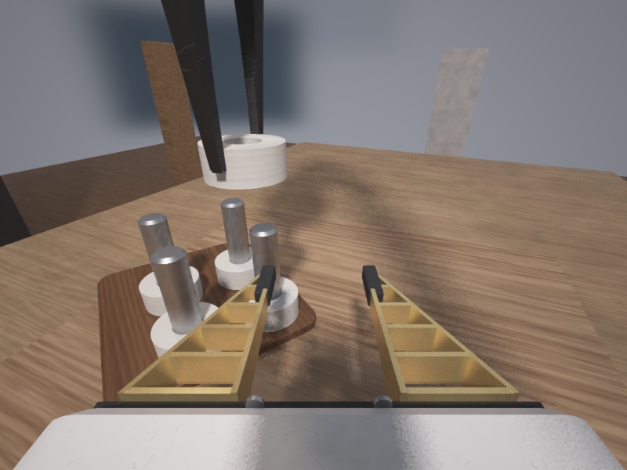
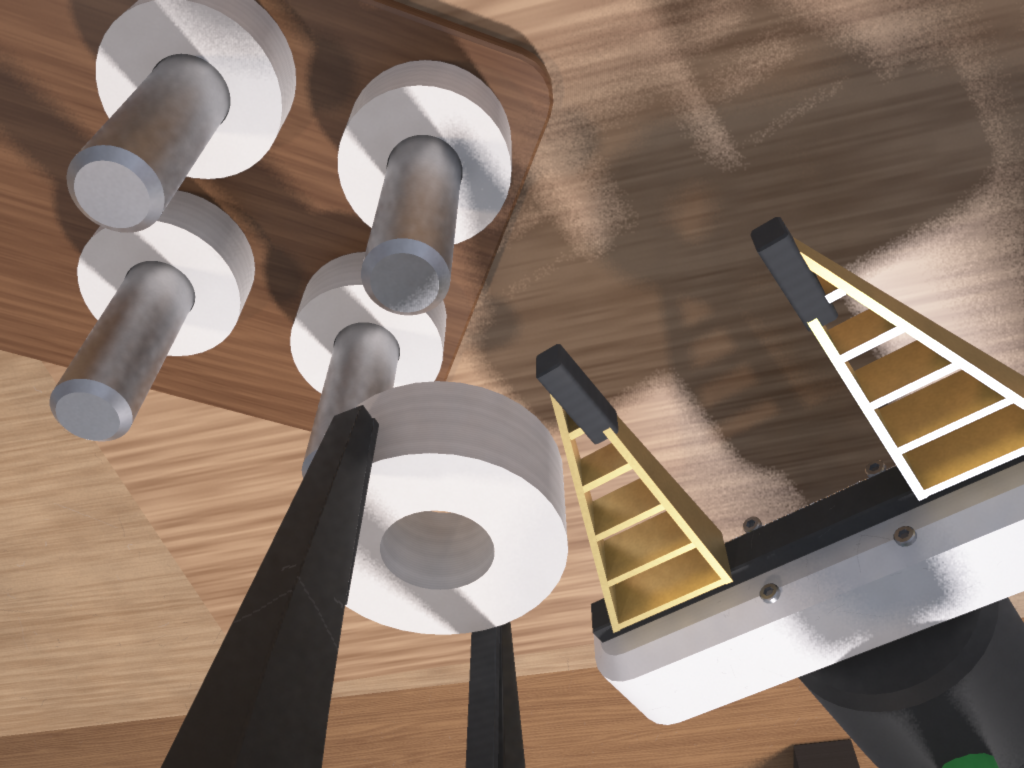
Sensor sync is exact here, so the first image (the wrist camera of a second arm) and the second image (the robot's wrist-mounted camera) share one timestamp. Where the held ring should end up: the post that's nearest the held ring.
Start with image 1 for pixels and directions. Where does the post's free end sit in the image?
[263, 227]
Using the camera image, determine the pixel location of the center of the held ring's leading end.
[246, 177]
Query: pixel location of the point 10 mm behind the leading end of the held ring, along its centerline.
[244, 156]
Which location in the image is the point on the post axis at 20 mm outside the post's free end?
[260, 196]
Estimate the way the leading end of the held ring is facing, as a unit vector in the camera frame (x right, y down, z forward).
[-0.01, 0.87, 0.49]
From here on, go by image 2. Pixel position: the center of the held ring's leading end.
[443, 475]
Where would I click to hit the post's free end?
[404, 283]
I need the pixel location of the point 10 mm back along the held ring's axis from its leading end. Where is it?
[440, 517]
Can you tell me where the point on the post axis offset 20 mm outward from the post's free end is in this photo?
[394, 342]
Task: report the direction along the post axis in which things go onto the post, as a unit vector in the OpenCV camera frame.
[0.00, -0.60, 0.80]
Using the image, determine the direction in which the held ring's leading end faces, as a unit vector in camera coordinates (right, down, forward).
[0.00, -0.60, 0.80]
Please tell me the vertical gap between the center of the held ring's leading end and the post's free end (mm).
36.7
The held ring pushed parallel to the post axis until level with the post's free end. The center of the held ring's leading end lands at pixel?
[454, 351]
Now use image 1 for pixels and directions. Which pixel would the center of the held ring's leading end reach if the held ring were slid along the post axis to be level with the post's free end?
[253, 241]
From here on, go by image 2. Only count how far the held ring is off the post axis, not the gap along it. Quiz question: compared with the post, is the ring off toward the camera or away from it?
Away from it
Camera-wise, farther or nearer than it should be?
Farther
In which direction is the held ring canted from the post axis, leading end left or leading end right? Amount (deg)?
0 degrees
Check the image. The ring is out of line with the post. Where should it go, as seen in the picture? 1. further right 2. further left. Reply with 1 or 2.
2
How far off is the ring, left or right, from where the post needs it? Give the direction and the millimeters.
11.4 mm right
